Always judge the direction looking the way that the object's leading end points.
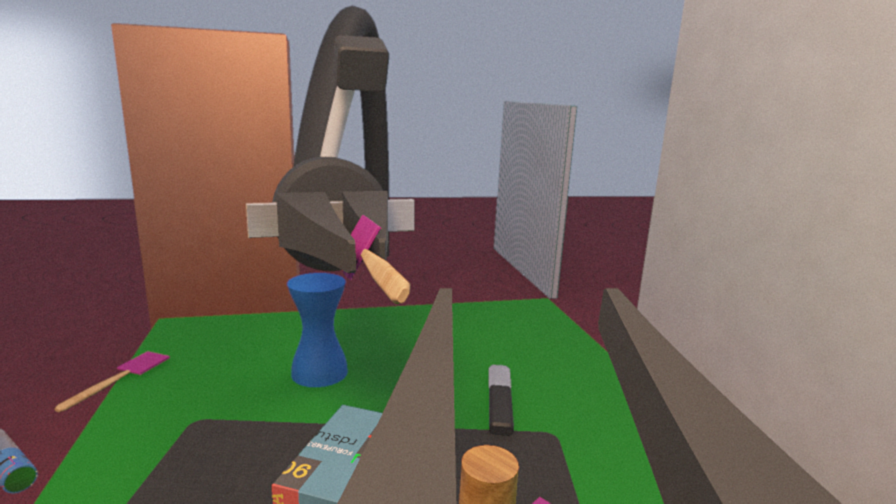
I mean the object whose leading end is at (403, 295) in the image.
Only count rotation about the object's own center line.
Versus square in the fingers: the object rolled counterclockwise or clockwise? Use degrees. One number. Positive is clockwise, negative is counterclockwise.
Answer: -31
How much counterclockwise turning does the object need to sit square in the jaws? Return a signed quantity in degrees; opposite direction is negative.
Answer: -31
